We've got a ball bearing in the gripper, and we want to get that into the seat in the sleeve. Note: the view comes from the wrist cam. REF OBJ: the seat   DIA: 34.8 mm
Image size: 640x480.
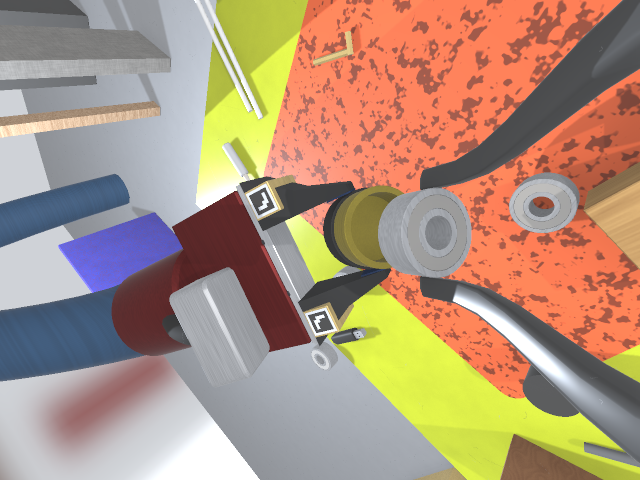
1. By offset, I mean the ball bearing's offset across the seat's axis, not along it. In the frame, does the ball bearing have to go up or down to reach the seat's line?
It has to go up in the frame.

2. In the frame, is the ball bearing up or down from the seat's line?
It's down from the line in the frame.

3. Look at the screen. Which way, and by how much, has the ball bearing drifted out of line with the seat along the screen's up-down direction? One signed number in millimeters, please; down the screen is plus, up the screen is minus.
+3.8 mm

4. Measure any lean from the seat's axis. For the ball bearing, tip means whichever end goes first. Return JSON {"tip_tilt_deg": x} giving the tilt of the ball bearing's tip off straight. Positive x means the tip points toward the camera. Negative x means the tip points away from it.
{"tip_tilt_deg": 7}

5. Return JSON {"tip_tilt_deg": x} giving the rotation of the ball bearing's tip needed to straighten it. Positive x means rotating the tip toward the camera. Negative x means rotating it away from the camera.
{"tip_tilt_deg": -7}

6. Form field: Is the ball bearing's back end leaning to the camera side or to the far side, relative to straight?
The back end leans 7° to the far side.
